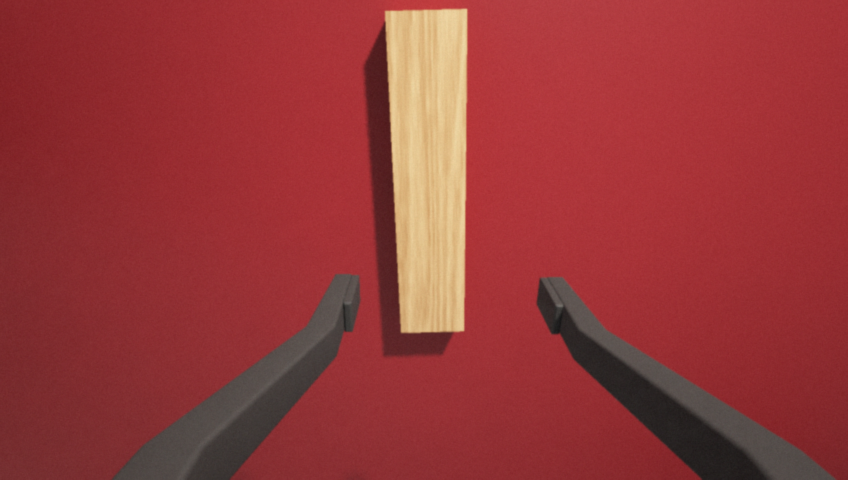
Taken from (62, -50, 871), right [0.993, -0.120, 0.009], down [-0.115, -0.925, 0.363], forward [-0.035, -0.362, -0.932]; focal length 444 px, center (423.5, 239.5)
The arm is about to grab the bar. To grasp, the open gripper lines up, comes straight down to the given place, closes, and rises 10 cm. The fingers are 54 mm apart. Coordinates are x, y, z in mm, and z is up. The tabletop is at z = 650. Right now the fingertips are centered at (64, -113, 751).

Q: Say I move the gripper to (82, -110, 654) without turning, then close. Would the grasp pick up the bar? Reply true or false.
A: false

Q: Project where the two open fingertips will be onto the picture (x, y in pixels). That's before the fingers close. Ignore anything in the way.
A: (420, 187) and (527, 189)
